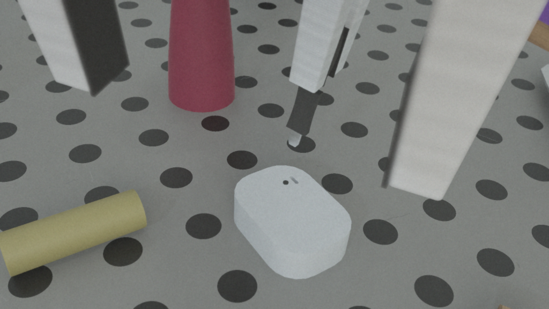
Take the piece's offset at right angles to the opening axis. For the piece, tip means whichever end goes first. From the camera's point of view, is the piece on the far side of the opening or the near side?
The far side
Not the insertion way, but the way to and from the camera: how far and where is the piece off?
3 mm too far from the camera
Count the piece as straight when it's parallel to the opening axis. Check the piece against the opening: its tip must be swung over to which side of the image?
Right
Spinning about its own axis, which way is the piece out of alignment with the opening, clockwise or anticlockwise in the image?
It's out anticlockwise.
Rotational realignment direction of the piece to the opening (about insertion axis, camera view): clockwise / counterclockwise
clockwise
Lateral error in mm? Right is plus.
-2 mm
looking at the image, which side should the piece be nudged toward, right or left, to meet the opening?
right
